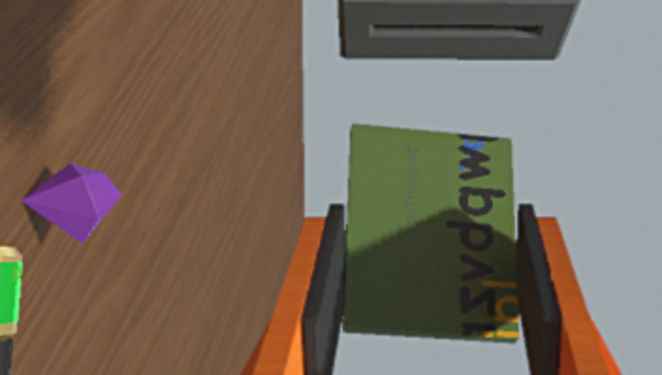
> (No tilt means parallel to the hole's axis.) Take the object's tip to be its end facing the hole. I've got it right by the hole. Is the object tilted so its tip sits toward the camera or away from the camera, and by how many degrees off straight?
Tip away from the camera, 10°
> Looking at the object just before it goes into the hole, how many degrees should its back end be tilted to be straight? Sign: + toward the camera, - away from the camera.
-10°
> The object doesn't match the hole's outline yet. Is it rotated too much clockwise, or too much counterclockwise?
It's rotated too much clockwise.
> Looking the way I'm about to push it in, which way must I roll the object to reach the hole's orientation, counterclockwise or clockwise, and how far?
Counterclockwise, 7°.
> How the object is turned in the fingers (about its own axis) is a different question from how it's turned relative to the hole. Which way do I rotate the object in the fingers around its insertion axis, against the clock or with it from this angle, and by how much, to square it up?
Against the clock, 10°
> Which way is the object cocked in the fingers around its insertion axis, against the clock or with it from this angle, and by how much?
With the clock, 10°
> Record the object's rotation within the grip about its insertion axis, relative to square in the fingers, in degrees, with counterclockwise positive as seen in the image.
-10°
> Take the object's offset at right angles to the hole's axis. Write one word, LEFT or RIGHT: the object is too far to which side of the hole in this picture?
LEFT
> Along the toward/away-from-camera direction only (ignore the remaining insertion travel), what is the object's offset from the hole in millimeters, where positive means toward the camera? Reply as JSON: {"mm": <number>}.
{"mm": -4.8}
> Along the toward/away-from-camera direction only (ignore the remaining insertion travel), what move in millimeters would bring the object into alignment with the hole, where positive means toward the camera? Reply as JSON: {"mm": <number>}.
{"mm": 4.8}
